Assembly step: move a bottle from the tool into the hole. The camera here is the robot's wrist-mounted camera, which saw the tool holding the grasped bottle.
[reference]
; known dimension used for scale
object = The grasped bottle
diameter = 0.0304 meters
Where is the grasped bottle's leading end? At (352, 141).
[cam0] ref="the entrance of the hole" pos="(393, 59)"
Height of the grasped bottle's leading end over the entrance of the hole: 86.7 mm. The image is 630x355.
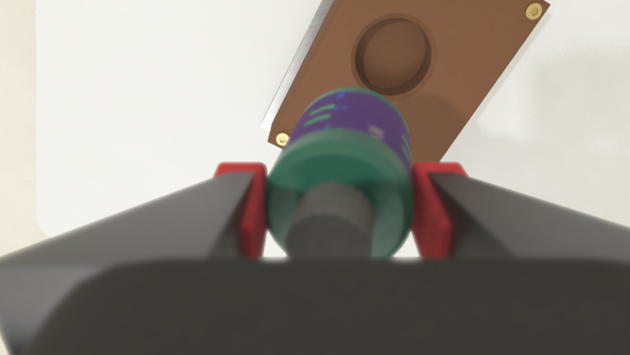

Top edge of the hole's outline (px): (396, 18)
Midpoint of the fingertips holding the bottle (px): (338, 192)
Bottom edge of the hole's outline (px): (390, 97)
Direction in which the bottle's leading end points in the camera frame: [0.15, -0.47, 0.87]
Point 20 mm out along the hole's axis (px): (401, 70)
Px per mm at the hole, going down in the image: 2.4
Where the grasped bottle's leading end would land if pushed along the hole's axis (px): (338, 66)
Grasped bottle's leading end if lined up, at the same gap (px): (440, 130)
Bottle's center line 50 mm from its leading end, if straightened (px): (371, 245)
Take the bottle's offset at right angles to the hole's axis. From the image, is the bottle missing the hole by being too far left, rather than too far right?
Yes
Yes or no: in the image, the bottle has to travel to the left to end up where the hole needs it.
No
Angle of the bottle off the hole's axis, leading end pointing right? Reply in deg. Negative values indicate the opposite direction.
9
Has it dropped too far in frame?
Yes
